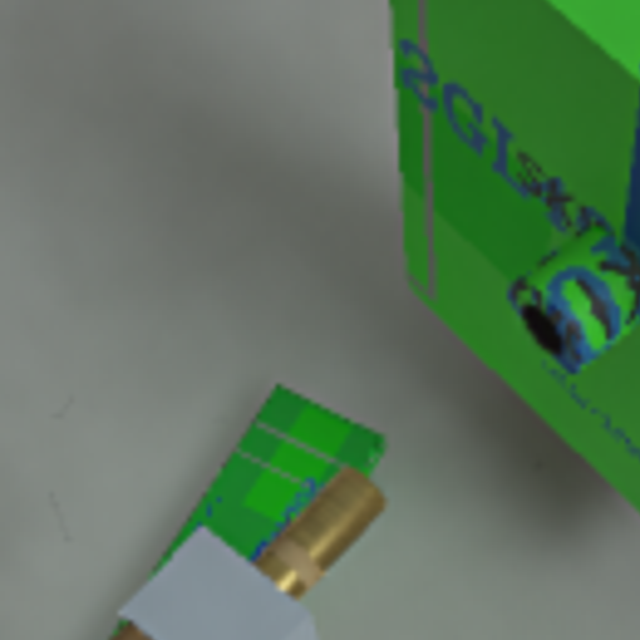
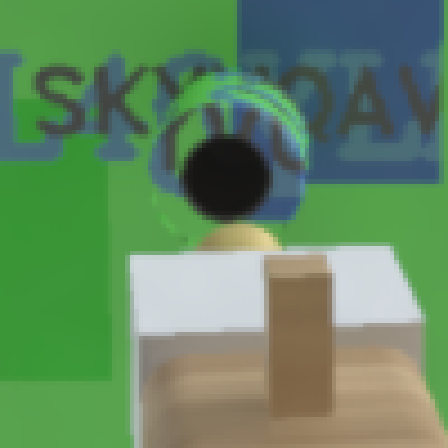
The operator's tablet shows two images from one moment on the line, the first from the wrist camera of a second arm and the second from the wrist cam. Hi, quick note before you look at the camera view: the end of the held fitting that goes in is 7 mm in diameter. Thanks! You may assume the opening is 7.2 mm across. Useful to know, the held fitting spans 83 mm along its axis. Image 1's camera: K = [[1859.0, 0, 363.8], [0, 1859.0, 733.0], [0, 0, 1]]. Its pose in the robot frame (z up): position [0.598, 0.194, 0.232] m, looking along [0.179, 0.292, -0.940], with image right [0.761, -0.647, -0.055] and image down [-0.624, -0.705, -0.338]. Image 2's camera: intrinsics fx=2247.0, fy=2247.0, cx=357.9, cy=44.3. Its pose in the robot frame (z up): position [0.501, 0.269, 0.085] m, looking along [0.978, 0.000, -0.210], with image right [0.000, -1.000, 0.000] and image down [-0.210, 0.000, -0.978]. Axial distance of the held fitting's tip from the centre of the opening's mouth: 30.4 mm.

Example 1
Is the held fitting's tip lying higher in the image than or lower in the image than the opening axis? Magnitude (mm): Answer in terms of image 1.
1.7 mm lower
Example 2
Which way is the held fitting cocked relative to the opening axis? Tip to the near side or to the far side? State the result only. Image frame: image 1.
Far side
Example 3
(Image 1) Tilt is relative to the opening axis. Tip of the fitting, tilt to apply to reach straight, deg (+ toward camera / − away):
2°
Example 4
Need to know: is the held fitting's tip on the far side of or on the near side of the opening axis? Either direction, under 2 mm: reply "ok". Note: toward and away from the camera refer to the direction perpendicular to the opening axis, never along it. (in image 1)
Near side
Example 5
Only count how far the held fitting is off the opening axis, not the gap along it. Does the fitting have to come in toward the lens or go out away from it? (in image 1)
out
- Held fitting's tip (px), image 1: (365, 486)
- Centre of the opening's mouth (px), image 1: (542, 329)
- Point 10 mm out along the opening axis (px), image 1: (481, 378)
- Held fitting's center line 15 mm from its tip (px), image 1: (280, 576)
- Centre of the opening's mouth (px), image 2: (226, 178)
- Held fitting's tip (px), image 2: (237, 268)
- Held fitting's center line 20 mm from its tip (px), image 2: (264, 372)
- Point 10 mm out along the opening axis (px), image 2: (219, 211)
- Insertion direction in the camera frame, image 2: [0.00, -0.21, 0.98]
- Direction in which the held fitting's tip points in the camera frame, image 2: [-0.14, -0.24, 0.96]
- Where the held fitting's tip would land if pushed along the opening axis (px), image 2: (256, 159)
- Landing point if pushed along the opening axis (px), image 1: (557, 336)
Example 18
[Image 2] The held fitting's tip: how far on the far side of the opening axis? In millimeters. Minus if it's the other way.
-2.2
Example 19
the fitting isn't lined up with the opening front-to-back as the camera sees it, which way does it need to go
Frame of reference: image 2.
back, away from the camera
